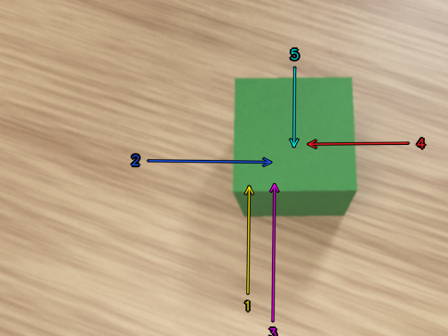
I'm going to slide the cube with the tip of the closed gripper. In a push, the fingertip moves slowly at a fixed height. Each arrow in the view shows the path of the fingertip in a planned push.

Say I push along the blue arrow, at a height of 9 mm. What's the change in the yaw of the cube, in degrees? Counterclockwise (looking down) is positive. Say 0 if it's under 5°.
0
